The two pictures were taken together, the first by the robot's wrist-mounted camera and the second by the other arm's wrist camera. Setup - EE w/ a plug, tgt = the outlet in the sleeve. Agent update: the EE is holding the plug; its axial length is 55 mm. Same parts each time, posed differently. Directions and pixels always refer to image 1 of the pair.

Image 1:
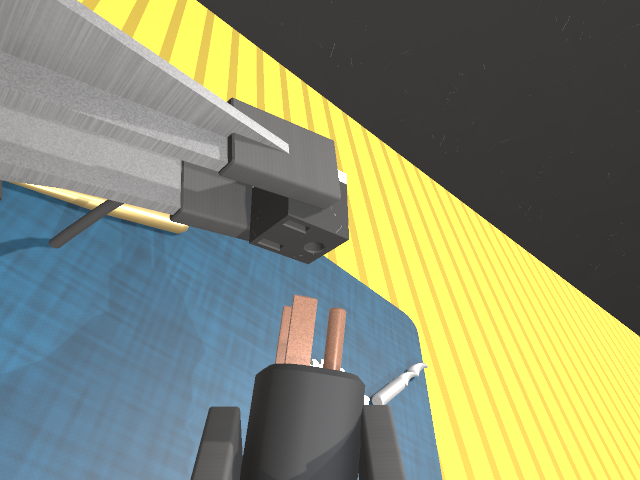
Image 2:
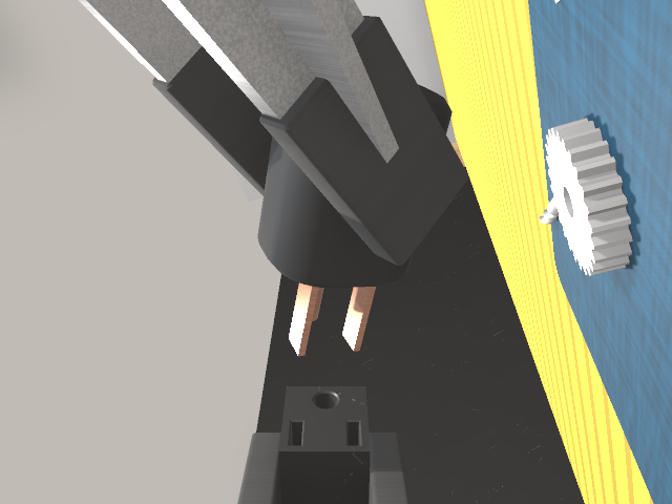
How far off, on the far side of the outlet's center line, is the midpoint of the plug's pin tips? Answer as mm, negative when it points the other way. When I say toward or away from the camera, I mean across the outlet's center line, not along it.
1.5

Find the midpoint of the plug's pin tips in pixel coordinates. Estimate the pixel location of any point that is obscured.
(317, 305)

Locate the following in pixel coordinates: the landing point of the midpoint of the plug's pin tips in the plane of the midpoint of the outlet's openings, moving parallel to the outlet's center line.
(316, 244)

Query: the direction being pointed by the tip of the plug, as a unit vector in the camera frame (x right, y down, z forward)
[0.11, -0.92, 0.37]

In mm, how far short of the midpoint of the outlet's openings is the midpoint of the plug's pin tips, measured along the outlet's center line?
19.6 mm

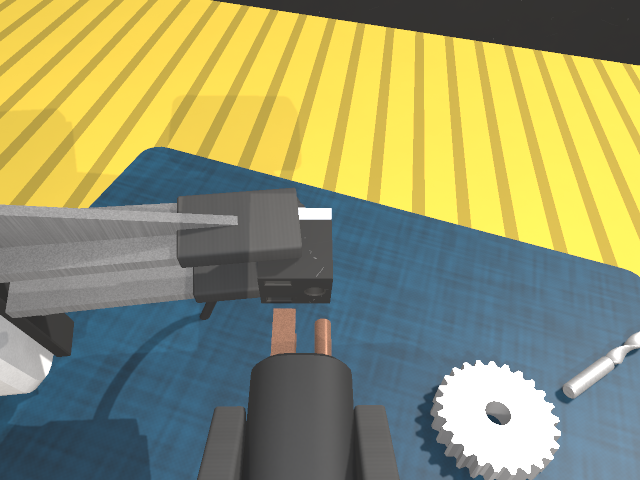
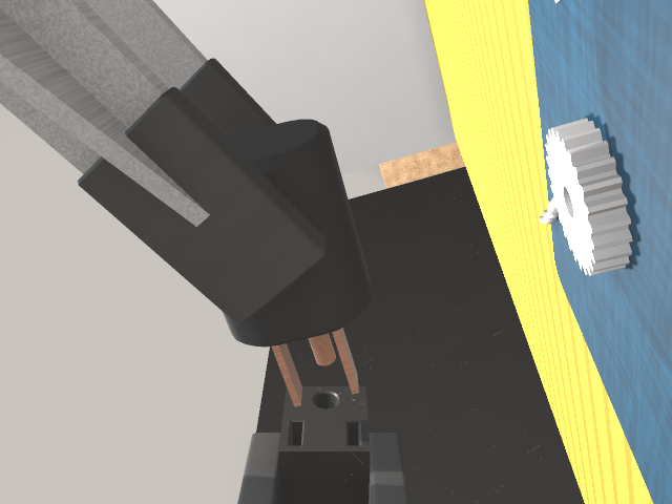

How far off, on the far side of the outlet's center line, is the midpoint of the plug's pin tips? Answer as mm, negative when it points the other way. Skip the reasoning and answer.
0.4

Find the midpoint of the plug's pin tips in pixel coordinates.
(302, 321)

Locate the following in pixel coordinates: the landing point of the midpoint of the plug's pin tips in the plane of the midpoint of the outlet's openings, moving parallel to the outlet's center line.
(302, 292)

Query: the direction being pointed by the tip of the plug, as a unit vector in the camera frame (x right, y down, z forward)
[0.00, -0.73, 0.68]

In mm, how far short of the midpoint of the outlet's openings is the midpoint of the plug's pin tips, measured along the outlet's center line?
9.5 mm

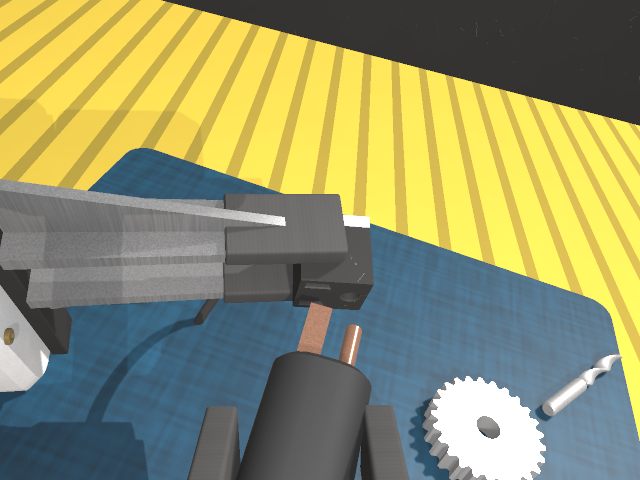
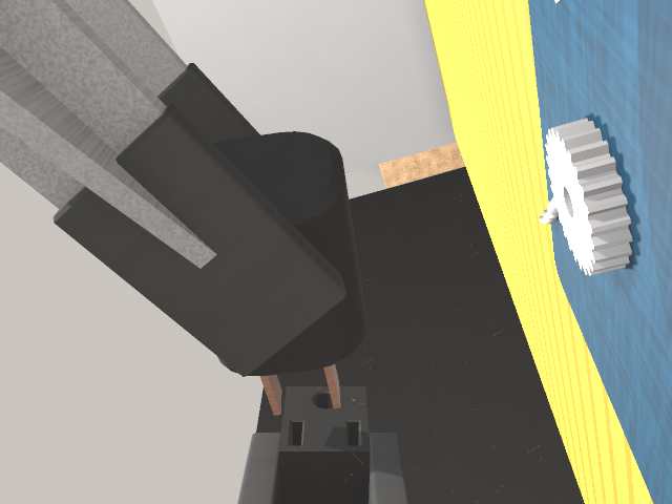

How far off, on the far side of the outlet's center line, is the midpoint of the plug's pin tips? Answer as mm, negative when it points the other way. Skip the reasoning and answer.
-3.9

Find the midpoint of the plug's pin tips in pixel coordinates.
(335, 322)

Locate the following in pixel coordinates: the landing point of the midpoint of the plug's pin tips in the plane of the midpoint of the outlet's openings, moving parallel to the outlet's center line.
(334, 290)

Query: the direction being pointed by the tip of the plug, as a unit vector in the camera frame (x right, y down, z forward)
[0.23, -0.74, 0.63]

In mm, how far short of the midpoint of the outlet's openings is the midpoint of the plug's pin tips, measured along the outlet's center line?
10.1 mm
